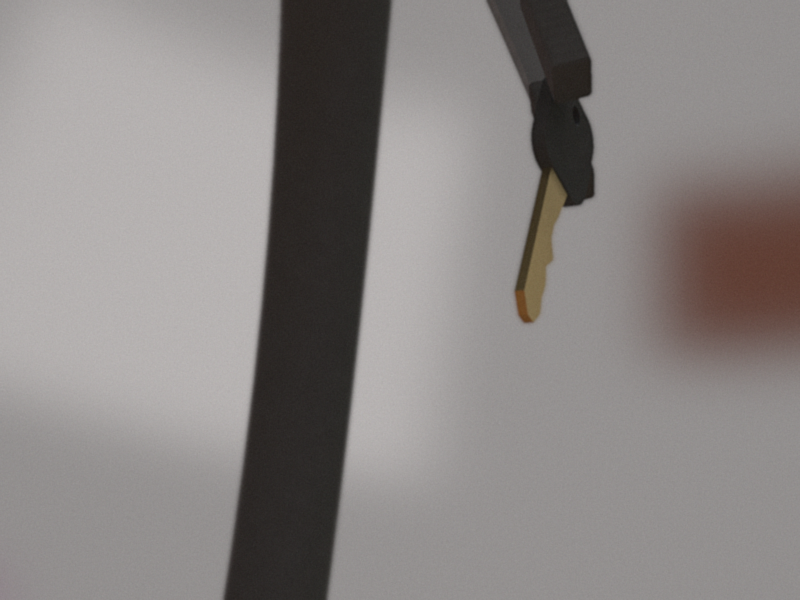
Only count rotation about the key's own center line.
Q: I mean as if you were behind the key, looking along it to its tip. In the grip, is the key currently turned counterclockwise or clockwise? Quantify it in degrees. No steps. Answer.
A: 18° clockwise
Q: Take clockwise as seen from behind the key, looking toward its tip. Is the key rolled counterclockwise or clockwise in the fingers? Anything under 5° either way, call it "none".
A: Clockwise
